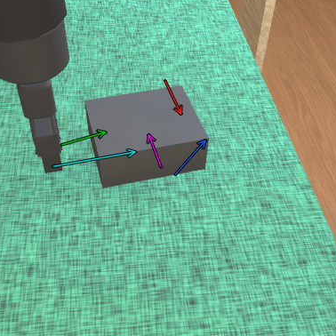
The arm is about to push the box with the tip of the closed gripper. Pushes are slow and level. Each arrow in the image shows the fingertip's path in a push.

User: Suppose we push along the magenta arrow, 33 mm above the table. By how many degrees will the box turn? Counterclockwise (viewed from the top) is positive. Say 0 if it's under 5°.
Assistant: 0
